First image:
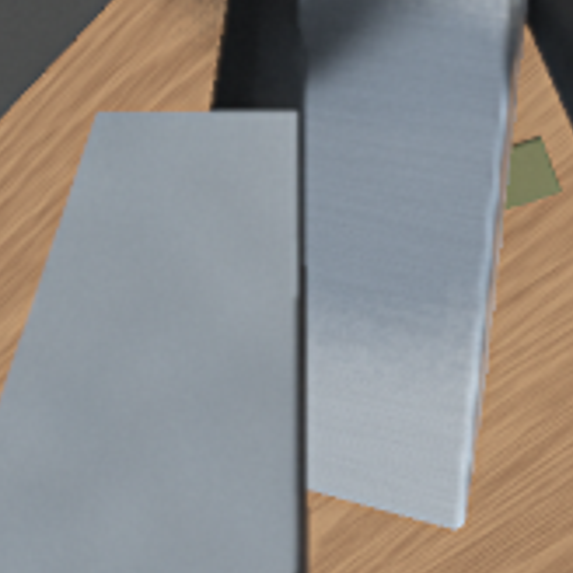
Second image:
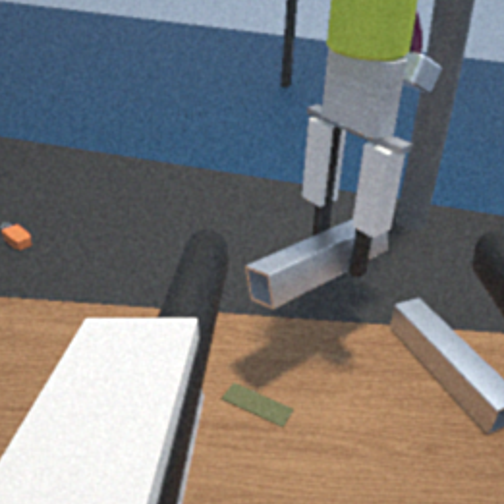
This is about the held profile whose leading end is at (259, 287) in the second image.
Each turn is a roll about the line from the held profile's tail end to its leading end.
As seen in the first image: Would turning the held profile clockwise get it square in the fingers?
No
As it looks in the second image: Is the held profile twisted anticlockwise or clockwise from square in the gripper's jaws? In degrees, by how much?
17° anticlockwise
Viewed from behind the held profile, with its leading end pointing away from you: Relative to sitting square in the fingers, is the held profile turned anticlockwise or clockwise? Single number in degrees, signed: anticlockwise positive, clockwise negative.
-17
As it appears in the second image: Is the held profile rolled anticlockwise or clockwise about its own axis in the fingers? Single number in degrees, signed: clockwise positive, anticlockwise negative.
-17
